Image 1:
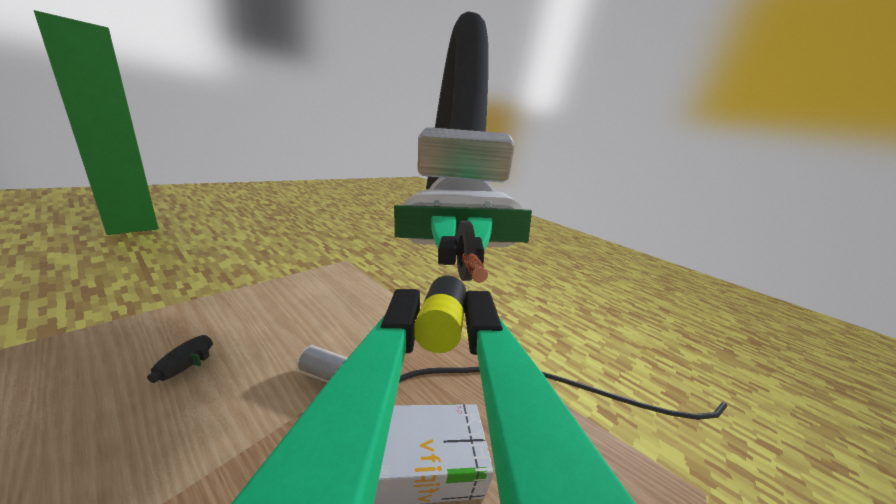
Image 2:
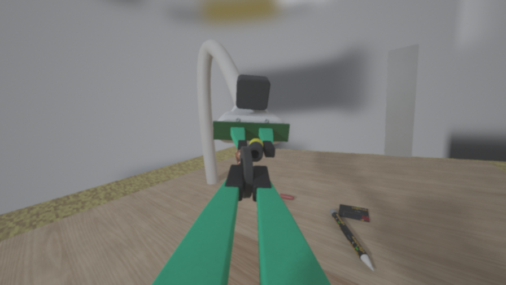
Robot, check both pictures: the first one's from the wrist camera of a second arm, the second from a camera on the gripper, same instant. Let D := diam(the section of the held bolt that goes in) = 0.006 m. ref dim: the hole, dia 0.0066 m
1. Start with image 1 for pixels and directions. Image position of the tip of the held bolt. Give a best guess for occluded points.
(480, 275)
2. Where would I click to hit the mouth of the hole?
(448, 292)
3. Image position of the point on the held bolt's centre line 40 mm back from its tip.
(460, 243)
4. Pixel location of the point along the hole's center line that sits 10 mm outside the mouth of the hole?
(451, 280)
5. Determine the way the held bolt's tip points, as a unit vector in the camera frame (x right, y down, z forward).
[0.13, 0.31, -0.94]
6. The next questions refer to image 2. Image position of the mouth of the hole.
(254, 154)
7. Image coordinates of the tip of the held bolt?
(239, 153)
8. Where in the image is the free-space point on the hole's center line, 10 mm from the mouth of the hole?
(254, 159)
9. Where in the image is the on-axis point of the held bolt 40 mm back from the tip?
(249, 183)
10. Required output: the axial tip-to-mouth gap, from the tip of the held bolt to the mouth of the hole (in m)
0.009 m
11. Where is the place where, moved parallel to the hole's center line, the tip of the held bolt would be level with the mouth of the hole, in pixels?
(241, 149)
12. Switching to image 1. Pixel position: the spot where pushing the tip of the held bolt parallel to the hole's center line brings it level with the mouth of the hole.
(479, 285)
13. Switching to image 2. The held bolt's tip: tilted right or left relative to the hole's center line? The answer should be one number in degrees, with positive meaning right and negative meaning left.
-14
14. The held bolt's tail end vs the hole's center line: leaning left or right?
right
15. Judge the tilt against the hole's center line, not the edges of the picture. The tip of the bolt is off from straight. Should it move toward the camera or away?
toward
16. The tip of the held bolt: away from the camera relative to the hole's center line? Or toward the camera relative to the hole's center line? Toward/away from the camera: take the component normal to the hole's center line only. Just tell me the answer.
toward
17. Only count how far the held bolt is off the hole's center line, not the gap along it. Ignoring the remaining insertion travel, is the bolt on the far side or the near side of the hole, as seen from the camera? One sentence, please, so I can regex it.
It is on the near side.
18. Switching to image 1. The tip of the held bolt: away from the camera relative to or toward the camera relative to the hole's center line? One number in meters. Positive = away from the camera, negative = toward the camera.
-0.004
